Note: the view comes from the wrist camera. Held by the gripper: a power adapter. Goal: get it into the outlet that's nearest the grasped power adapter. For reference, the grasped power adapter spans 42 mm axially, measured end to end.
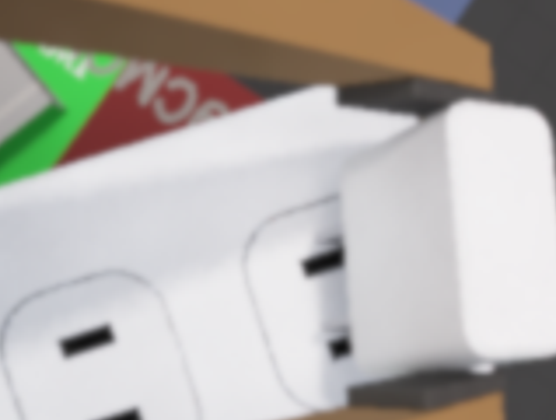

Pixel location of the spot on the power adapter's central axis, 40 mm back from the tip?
(503, 230)
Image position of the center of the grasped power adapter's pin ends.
(334, 283)
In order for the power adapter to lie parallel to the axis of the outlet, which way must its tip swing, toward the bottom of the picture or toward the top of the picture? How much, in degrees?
up, 9 degrees
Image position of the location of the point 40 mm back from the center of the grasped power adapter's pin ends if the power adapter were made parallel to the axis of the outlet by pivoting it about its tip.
(324, 284)
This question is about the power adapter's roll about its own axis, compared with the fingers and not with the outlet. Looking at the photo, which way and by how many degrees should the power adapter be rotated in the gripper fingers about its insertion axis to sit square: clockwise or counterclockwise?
counterclockwise, 3°
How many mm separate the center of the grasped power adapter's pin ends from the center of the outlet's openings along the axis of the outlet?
Unclear when looking along the axis: roughly 0 to 10 mm. A look from the side would settle it.
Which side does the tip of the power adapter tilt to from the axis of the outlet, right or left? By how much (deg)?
left, 31 degrees
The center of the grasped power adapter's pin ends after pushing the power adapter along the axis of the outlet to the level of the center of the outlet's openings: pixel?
(334, 283)
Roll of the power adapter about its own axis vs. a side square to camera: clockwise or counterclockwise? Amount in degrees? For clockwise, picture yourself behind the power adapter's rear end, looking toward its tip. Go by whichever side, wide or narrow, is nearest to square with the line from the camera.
clockwise, 16 degrees
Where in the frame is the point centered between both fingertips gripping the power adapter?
(462, 242)
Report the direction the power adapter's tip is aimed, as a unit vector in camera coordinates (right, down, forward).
[-0.60, 0.18, 0.78]
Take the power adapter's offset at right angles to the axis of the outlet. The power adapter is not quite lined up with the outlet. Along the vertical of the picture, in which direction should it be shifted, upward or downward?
Downward
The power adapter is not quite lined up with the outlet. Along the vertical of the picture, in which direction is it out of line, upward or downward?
Upward
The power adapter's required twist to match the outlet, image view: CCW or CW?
CCW
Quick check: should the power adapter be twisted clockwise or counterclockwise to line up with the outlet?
counterclockwise
